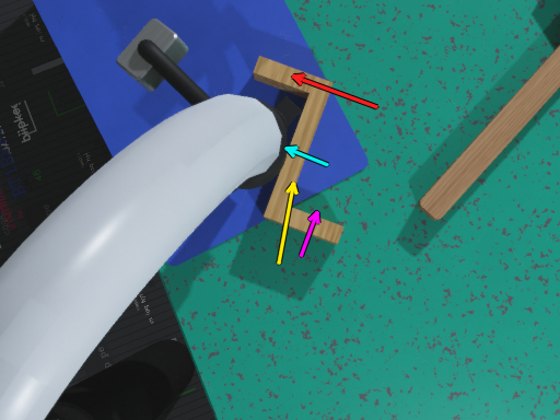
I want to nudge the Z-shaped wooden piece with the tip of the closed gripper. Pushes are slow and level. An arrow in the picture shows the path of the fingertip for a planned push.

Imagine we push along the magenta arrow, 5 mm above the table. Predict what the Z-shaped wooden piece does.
It slides, and turns counterclockwise by about 10° (seen from above).

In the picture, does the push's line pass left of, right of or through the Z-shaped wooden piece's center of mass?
Right of it

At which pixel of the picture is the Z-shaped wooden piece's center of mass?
(298, 151)

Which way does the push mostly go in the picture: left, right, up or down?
up
